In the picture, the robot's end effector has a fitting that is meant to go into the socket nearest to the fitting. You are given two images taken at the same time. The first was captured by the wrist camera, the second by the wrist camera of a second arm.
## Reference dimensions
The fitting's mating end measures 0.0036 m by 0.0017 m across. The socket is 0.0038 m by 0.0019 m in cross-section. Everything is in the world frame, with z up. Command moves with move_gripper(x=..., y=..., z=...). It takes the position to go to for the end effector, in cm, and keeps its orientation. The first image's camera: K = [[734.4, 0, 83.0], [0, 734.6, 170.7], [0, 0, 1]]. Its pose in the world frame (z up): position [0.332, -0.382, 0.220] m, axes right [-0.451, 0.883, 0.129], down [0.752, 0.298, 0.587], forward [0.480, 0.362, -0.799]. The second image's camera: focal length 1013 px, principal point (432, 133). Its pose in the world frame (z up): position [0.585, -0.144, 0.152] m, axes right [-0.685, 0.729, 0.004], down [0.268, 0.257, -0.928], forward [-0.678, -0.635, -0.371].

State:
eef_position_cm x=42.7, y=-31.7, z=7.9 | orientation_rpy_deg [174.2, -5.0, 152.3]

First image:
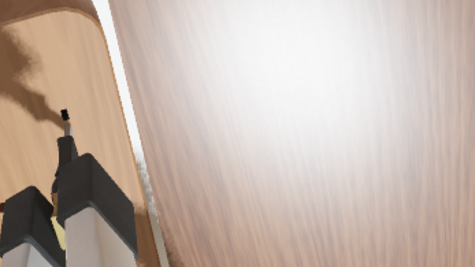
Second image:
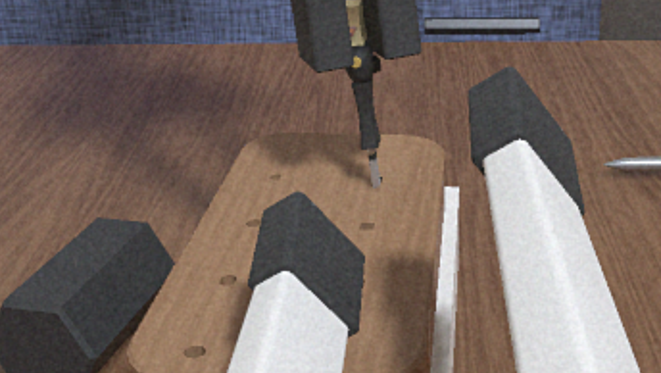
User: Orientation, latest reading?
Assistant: [174.2, -5.0, 152.3]
